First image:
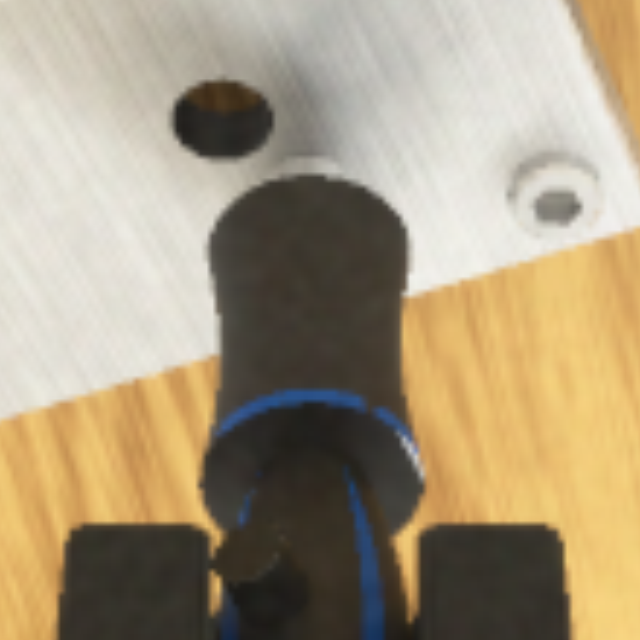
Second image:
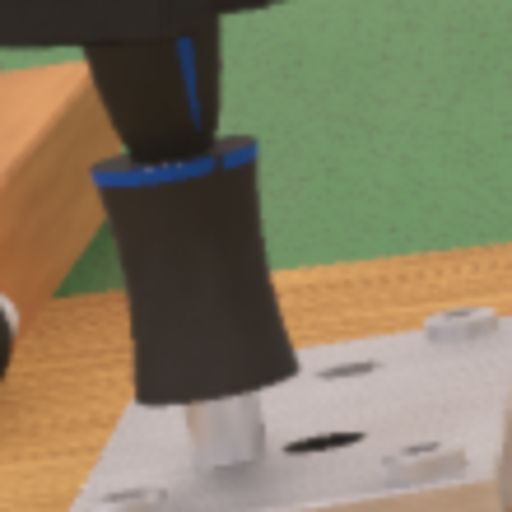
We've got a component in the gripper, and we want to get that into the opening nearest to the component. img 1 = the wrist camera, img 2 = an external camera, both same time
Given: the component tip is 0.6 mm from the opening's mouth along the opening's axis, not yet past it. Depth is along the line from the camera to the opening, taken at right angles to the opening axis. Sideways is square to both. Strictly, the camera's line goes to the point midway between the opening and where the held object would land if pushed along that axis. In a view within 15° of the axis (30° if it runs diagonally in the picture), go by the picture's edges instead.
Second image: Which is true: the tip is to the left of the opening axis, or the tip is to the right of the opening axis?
Left
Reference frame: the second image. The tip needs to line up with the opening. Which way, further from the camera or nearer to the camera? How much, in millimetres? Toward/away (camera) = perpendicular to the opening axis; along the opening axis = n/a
2 mm further
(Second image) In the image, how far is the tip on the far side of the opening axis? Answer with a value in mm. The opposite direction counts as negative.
-2
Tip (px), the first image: [308, 188]
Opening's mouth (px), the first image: [222, 120]
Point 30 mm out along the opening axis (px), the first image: [206, 468]
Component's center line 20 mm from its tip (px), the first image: [311, 416]
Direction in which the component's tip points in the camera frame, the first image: [-0.01, -0.52, 0.86]
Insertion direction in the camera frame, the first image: [0.00, -0.50, 0.87]
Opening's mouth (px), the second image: [323, 442]
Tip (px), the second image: [232, 457]
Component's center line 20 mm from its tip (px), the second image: [186, 217]
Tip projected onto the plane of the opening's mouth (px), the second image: [233, 464]
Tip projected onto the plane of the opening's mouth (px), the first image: [308, 182]
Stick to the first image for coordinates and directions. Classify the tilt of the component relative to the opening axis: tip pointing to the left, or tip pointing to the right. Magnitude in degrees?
1 deg left
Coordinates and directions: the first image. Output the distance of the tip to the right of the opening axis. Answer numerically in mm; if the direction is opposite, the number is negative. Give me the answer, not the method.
6
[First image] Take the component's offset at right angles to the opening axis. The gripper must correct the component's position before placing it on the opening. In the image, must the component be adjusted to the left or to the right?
To the left
